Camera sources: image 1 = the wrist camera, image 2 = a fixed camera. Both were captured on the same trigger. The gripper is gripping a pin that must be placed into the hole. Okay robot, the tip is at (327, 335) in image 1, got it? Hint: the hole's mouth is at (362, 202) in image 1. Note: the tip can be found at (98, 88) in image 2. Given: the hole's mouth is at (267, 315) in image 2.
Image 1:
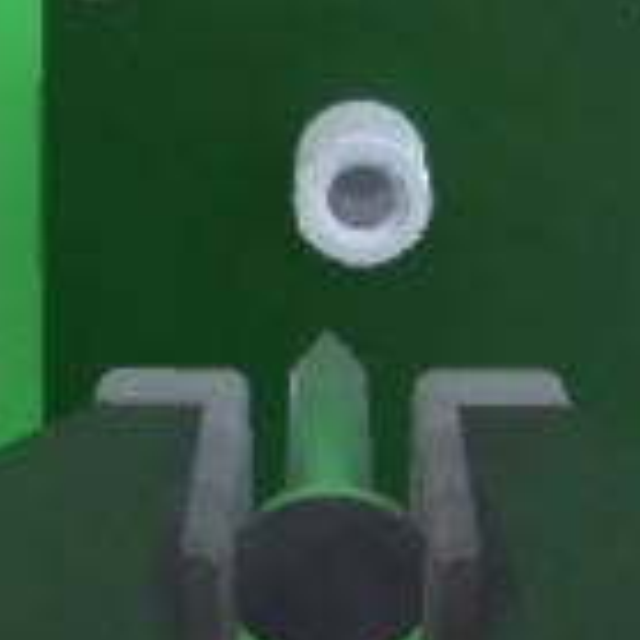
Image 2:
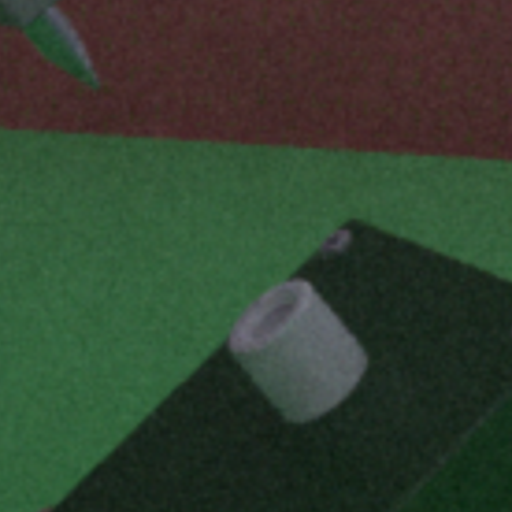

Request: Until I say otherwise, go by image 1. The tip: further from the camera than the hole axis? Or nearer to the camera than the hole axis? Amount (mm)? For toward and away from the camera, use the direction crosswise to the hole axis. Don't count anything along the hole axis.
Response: Nearer, 2.6 mm
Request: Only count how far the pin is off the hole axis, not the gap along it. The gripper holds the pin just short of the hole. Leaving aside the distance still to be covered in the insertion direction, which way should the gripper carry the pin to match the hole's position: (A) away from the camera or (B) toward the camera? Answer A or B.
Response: A
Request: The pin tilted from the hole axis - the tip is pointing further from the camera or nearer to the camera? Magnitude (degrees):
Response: Nearer, 1°
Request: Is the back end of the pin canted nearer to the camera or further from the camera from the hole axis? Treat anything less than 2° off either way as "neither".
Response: neither
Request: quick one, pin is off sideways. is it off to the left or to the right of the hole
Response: to the left
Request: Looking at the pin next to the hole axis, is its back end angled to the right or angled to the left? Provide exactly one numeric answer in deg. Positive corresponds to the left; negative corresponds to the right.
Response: 0
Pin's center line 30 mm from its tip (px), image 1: (330, 560)
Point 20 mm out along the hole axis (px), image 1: (365, 284)
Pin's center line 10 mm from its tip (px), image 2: (48, 29)
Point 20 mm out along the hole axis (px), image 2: (170, 198)
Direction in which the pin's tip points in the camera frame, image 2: [0.62, 0.76, 0.19]
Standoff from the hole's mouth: 35.6 mm
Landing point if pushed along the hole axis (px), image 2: (271, 297)
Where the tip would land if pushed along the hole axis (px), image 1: (329, 177)
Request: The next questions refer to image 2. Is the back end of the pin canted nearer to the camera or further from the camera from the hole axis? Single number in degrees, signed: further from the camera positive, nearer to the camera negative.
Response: -1
